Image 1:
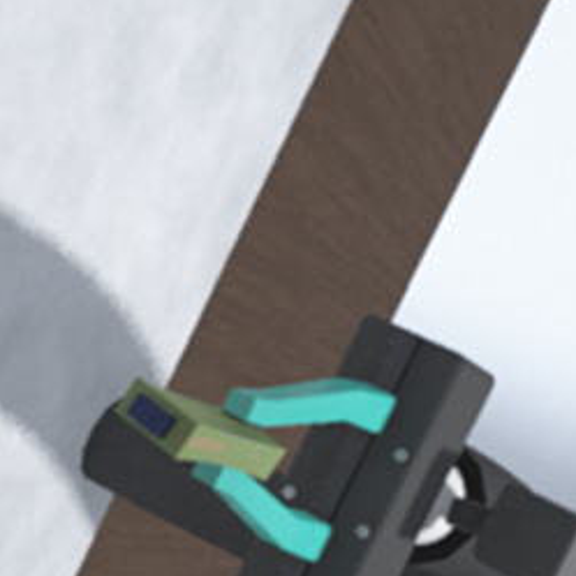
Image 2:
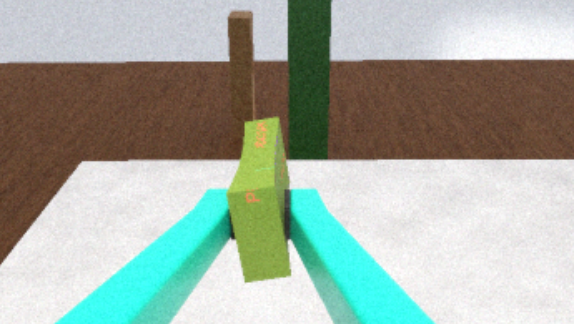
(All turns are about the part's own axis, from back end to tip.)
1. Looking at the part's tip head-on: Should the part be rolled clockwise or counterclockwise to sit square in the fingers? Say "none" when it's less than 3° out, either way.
counterclockwise
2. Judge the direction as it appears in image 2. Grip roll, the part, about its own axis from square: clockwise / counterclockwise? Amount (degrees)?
counterclockwise, 9°
